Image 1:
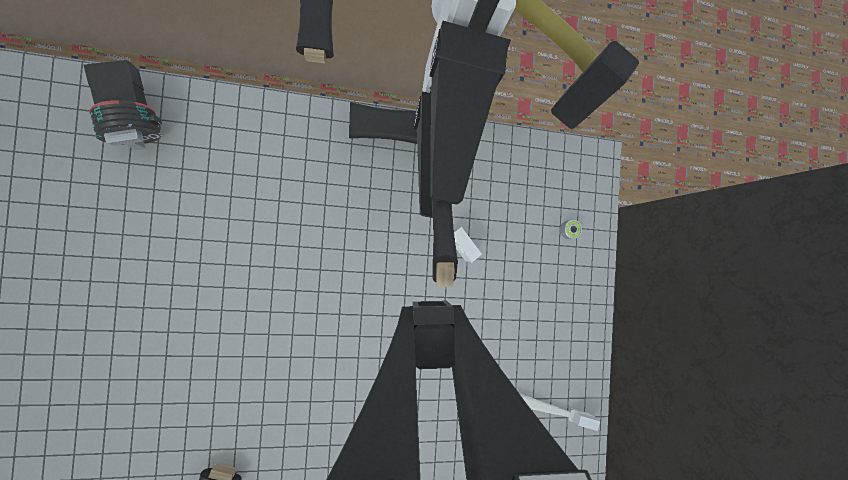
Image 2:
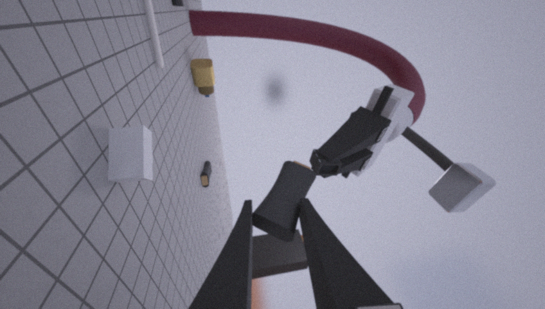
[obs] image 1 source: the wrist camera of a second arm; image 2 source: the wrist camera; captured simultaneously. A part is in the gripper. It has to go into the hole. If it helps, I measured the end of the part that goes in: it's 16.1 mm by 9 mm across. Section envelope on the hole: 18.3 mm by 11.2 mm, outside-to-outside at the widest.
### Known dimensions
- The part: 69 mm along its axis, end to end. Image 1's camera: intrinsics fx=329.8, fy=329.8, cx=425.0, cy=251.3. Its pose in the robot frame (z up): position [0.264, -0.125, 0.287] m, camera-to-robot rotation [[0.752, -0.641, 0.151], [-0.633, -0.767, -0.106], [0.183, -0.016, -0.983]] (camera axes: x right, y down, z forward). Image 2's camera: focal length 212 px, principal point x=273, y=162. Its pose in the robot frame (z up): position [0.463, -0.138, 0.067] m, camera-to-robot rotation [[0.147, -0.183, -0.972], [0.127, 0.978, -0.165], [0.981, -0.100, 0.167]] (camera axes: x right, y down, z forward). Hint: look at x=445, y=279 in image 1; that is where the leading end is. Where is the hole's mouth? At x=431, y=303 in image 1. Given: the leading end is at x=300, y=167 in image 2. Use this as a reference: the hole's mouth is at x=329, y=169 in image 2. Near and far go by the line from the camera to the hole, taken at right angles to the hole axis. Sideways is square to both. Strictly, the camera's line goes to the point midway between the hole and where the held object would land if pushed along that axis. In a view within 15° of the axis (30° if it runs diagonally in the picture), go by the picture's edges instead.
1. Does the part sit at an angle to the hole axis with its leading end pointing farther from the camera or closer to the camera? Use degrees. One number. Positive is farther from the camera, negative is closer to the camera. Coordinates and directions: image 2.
20

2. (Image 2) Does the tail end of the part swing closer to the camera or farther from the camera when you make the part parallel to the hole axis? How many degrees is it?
farther, 20°

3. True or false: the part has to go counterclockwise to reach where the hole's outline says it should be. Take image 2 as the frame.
True.

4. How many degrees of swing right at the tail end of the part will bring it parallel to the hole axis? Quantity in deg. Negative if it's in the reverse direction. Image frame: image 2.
24

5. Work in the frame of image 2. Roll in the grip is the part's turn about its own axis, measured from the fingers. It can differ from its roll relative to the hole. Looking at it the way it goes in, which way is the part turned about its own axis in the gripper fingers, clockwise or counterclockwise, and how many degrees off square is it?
13° clockwise

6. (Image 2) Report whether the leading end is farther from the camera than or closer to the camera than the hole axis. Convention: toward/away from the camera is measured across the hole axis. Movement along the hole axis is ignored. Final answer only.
closer

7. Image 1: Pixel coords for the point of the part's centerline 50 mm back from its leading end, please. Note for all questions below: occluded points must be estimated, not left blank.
x=441, y=207

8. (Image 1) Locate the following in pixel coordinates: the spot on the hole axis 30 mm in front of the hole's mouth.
x=430, y=232

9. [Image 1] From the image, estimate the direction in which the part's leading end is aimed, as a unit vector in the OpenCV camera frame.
[0.01, 0.83, -0.56]

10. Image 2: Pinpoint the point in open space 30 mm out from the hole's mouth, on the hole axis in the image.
x=341, y=193

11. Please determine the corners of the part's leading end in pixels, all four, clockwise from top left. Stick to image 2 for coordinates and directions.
x=294, y=160, x=310, y=167, x=307, y=174, x=291, y=167

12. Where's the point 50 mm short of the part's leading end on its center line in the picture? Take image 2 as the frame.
x=281, y=207

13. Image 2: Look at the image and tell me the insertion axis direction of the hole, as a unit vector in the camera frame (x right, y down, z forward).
[-0.16, -0.64, 0.75]

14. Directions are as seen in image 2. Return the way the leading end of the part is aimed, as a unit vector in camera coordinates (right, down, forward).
[0.36, -0.51, 0.78]

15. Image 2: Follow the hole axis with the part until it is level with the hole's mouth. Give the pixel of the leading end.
x=298, y=161

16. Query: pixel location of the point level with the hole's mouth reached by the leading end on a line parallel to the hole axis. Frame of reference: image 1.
x=445, y=296

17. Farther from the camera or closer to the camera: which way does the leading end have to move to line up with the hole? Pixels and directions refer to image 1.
closer

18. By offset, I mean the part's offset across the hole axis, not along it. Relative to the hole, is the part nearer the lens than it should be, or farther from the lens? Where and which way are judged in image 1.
Farther
